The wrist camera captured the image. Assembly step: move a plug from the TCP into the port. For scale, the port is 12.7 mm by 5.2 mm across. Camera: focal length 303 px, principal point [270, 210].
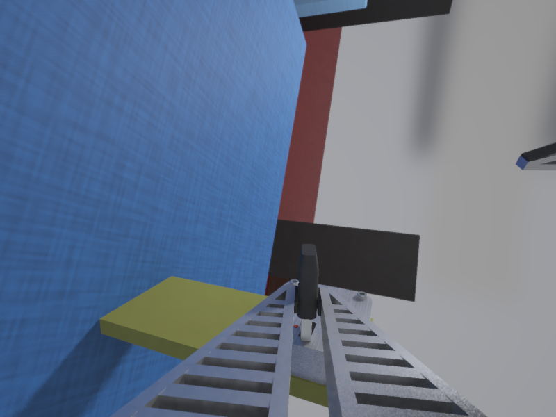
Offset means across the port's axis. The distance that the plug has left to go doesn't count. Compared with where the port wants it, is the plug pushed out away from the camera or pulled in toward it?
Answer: Pulled in
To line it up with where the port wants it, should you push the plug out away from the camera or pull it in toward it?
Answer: Push out
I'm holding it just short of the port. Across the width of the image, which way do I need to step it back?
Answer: To the right.
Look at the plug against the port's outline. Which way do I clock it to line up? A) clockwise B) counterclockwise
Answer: A
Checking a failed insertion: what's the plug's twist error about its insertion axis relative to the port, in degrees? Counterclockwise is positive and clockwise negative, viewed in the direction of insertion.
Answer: 15.5°
